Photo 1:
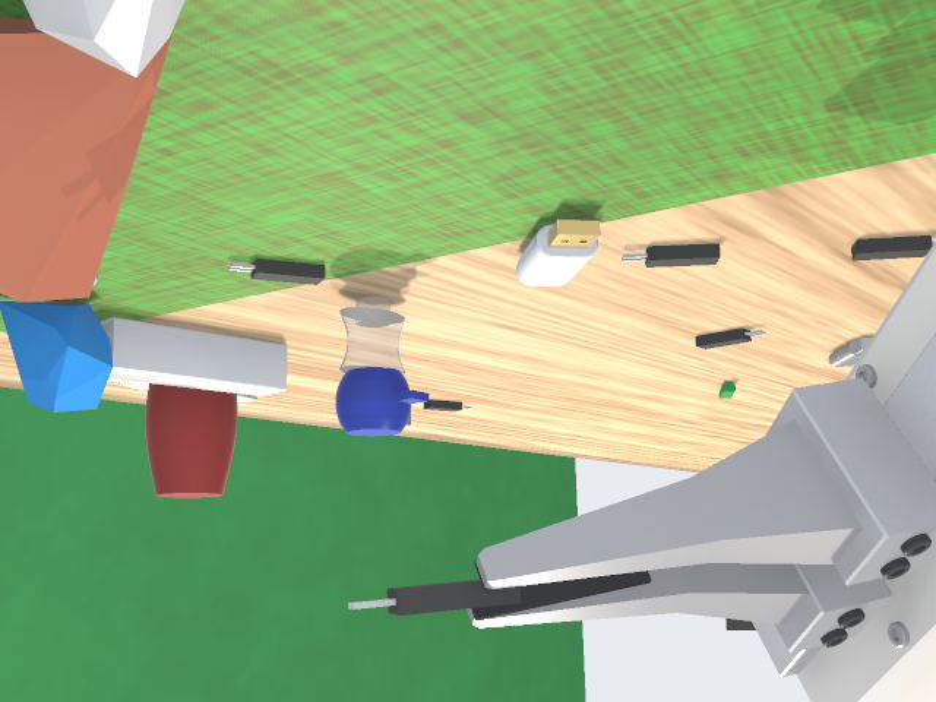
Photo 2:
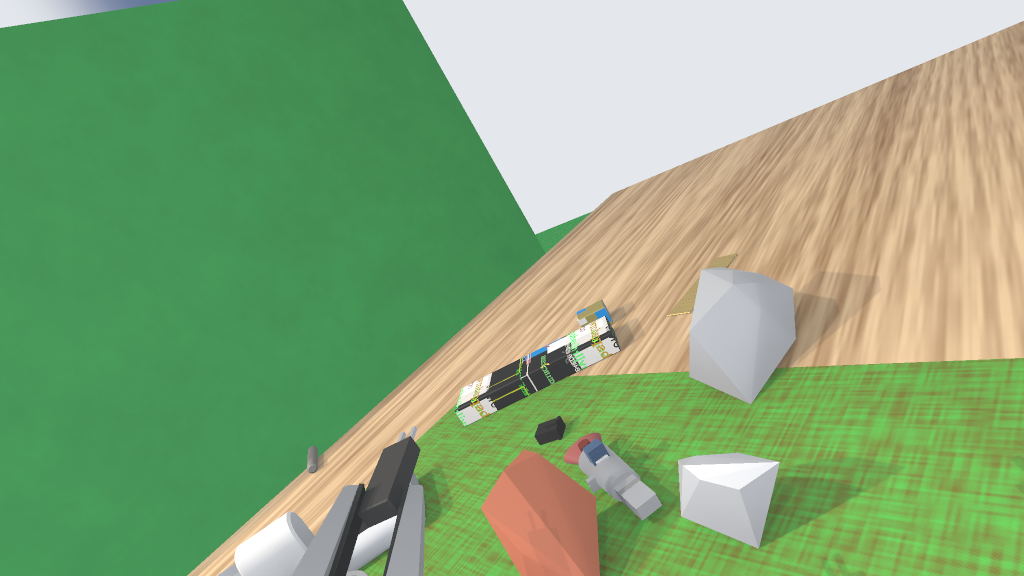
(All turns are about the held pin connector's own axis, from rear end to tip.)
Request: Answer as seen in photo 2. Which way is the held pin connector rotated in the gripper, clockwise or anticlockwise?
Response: Anticlockwise

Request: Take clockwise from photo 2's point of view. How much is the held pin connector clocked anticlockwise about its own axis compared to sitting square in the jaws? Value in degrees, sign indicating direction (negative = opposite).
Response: +30

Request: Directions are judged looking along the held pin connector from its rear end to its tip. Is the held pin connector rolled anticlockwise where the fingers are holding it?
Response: Yes
